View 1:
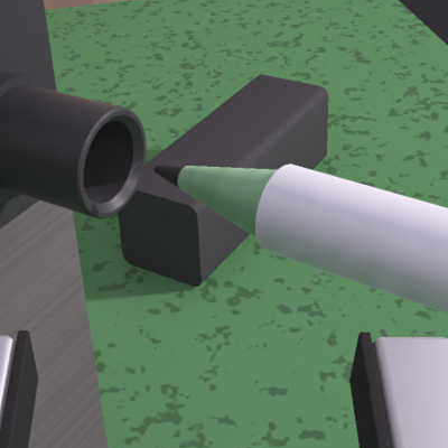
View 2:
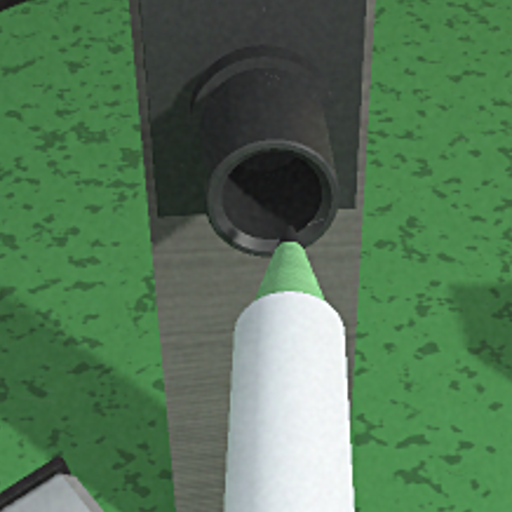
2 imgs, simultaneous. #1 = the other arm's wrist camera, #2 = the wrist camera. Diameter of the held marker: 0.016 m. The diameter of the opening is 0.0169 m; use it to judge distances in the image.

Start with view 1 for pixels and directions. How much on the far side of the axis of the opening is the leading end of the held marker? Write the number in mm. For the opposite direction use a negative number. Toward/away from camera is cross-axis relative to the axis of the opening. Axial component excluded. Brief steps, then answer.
View 1: leading end at (156, 168), opening at (114, 164)
View 2: leading end at (289, 229), opening at (272, 202)
Let g be the gap along the axis, d the offset away from view 1's camera, and s the offset downward in view 1
s ≈ -1.3 mm
In view 1 it looks 8.0 mm out along the axis: 0.83 g + 0.56 d = 8.0
In view 2 it looks 2.1 mm across the axis (right is positive): 0.74 d - 0.67 s = 2.1
Solving: g = 8.5 mm, d = 1.7 mm
Answer: +1.7
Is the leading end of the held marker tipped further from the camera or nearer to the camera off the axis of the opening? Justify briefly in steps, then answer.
If it were straight, the held marker would be seen about 59° from end-on
It's seen about 54° from end-on
Its back end leans 59 - 54 = 5° nearer to the camera, so its leading end points further from the camera
Answer: Further
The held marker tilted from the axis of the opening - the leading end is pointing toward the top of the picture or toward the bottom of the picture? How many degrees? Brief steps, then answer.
Leading end at (156, 168)
50 mm back along its center line: (392, 243)
If it were straight, that would be at (402, 236)
The difference has a component of 8.9 px toward the bottom of the picture
At about 6.03 px/mm, that's 8.9 / 6.03 = 1.5 mm
Its back end leans asin(1.5 / 50) = 2° that way, so its leading end points toward the top of the picture
Answer: 2° up
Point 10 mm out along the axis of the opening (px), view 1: (156, 176)
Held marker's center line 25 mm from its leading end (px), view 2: (289, 323)
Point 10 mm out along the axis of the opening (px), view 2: (276, 236)
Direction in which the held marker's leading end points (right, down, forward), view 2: [0.01, -0.69, 0.72]
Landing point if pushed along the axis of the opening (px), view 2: (285, 200)
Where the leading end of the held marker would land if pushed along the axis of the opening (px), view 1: (121, 159)
